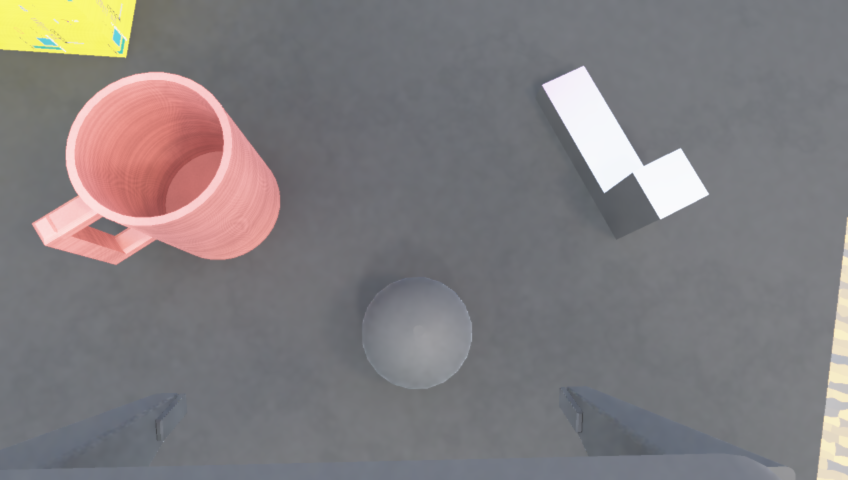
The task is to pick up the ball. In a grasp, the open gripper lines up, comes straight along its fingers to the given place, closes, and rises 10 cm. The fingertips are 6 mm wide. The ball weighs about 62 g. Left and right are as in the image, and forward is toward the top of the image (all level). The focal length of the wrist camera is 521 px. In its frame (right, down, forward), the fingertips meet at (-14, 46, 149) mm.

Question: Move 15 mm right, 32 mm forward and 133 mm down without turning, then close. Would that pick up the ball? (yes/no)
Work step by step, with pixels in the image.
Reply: Open fingertips: (317, 313) and (510, 311)
Their height above the table: 21 mm
Way in: clear.
The fingers overlap it by 40 mm from their tips.
Width at the pads: 57 mm
Once gripped, the pads press on it about 10° from head-on.
Weight: about 62 g
Center of mass: (416, 332)
The pads can hold that.
Answer: yes
